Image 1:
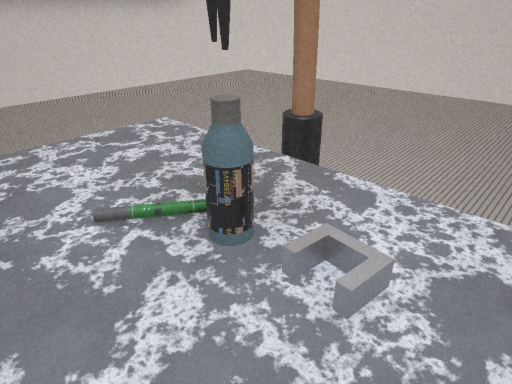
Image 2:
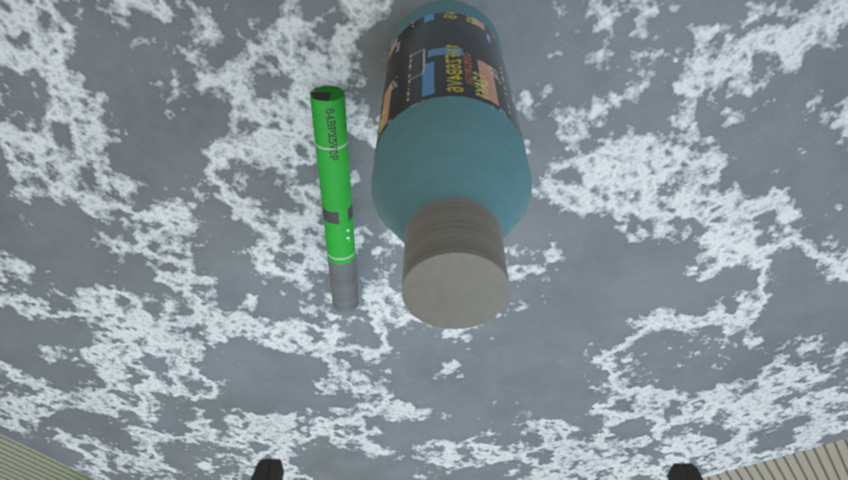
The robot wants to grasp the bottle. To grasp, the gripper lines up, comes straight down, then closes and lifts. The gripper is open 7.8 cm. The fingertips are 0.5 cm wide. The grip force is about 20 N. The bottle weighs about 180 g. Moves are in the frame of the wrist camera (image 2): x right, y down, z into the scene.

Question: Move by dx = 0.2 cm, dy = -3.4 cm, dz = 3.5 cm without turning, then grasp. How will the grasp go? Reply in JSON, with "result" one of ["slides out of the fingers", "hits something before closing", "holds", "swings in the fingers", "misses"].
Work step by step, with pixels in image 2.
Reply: Open fingertips: (322, 284) and (620, 286)
Their height above the table: 14.7 cm
Way in: clear.
The fingers overlap it by 0.3 cm from their tips.
Width at the pads: 2.7 cm
Once gripped, the pads press on it head-on.
Weight: about 180 g
Center of mass: (448, 127), 0.1 cm horizontally from the middle of where it's gripped
The pads can hold that.
Answer: {"result": "holds"}

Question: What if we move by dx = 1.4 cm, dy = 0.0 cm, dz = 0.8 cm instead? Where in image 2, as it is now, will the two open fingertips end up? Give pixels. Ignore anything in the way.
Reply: (359, 449) and (719, 453)

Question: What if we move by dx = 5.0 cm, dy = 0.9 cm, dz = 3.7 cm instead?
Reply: (505, 441) and (798, 445)

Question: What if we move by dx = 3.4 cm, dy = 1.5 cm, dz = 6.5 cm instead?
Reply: (440, 430) and (689, 433)

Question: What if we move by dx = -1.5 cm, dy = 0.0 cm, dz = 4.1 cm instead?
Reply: (266, 405) and (551, 408)

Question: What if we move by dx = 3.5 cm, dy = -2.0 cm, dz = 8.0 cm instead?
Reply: (443, 314) and (673, 316)

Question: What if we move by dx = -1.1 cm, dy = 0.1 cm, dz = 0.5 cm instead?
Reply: (239, 458) and (608, 462)

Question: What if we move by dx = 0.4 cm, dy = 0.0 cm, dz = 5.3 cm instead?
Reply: (340, 395) and (606, 397)
